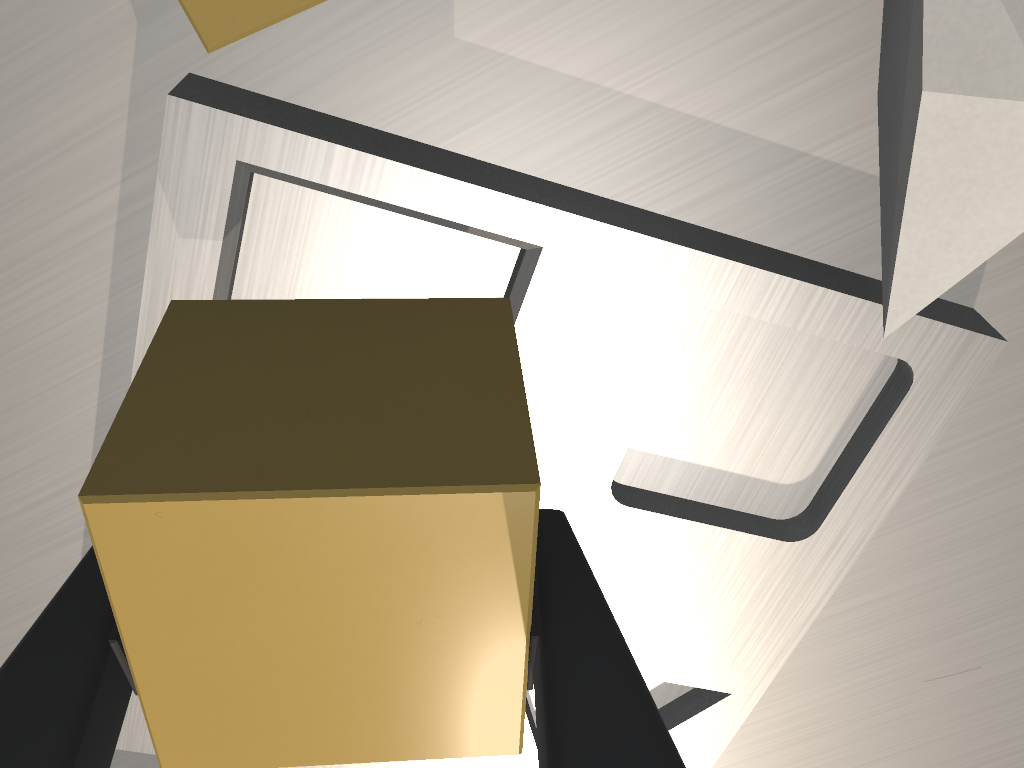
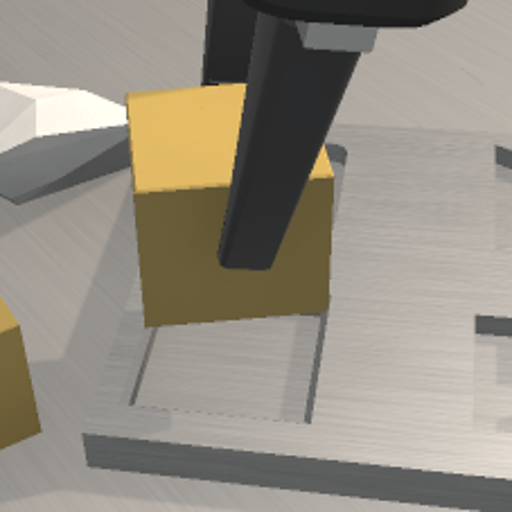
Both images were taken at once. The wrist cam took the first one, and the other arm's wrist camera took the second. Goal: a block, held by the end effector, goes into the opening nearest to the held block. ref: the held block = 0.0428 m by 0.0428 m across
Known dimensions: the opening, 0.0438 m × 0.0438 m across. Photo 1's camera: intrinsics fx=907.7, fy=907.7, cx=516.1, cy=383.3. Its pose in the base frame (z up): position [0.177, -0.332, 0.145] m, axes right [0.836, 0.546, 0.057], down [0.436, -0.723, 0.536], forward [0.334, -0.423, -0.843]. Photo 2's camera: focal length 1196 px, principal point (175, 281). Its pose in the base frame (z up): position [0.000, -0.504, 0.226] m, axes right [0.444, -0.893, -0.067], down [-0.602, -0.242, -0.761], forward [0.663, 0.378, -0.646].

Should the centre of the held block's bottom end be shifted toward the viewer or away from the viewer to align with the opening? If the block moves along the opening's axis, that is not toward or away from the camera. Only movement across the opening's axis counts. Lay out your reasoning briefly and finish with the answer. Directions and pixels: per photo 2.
Photo 2: leading end at (226, 265), opening at (229, 346)
Photo 1: leading end at (353, 430), opening at (359, 336)
Let g be the gap along the axis, d the offset away from photo 2's camera, and s the offset to the right in photo 2
s ≈ 0.4 mm
In photo 2 it looks 20.0 mm out along the axis: 0.73 g + 0.69 d = 20.0
In photo 1 it looks 1.5 mm across the axis (right is positive): 0.99 d + 0.13 s = 1.5
Solving: g = 26.0 mm, d = 1.5 mm
Answer: Toward
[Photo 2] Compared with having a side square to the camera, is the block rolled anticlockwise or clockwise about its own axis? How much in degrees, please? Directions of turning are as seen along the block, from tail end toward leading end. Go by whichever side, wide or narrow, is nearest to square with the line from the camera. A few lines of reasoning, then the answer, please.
Across its leading end, its midline runs from (142, 272) to (310, 258)
Square to the camera, that would run from (141, 267) to (311, 263)
So it's rolled about 6° anticlockwise
Answer: Anticlockwise, 6°
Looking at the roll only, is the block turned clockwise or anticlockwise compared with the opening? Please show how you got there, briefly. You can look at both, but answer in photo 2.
Across its leading end, its midline runs from (142, 272) to (310, 258)
Matched to the opening, that would run from (143, 258) to (311, 273)
So it's rolled about 16° anticlockwise
Answer: Anticlockwise
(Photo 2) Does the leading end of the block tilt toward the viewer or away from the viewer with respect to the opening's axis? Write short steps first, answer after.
If it were straight, the block would be seen about 50° from end-on
It's seen about 52° from end-on
Its tail end leans 52 - 50 = 2° away from the viewer, so its leading end points toward the viewer
Answer: Toward
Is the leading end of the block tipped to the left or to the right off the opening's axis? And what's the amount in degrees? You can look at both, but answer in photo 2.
Left, 1°
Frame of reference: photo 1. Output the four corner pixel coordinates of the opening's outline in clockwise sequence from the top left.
(247, 176), (527, 254), (450, 466), (205, 411)
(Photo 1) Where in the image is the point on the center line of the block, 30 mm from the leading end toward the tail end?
(337, 587)
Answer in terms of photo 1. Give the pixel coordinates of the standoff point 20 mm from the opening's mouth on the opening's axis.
(347, 403)
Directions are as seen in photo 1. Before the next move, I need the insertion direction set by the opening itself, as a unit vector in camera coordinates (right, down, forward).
[-0.06, -0.54, 0.84]
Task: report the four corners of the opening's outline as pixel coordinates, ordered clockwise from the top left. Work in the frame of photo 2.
(164, 285), (323, 298), (303, 417), (127, 399)
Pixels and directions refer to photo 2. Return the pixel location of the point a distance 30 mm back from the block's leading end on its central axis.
(224, 162)
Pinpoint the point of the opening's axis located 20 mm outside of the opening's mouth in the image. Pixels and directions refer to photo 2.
(226, 288)
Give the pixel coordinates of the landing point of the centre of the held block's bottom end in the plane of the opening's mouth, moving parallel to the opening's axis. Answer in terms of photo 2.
(230, 342)
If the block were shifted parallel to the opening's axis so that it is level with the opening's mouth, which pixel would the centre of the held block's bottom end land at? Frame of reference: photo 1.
(368, 339)
